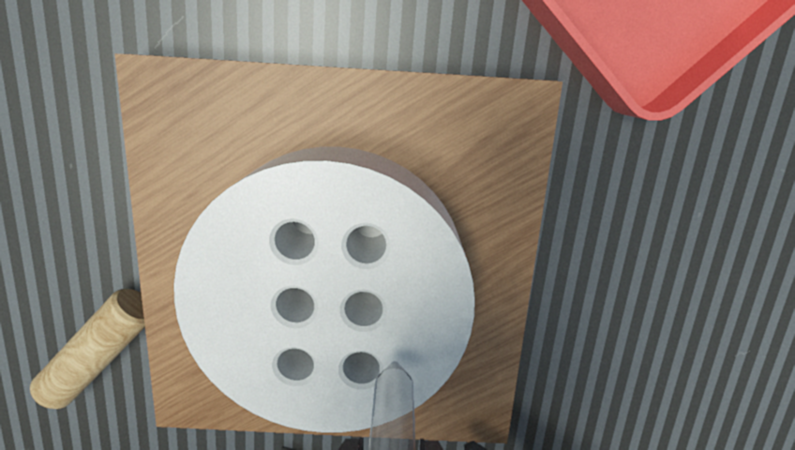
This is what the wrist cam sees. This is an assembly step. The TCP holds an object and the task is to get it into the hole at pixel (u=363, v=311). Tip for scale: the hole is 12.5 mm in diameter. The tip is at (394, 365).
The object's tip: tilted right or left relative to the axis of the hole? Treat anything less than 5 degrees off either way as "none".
none
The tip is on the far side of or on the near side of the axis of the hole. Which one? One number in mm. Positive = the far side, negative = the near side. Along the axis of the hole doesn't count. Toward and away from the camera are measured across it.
14.7
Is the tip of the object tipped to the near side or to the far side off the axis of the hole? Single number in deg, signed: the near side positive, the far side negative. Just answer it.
0.2
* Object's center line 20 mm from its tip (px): (393, 406)
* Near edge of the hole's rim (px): (364, 293)
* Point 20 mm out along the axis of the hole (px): (358, 344)
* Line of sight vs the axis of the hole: 27.9 degrees
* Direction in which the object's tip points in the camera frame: [0.01, -0.31, 0.95]
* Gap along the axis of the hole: 6.5 mm
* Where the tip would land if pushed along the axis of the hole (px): (395, 353)
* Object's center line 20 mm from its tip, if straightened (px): (394, 406)
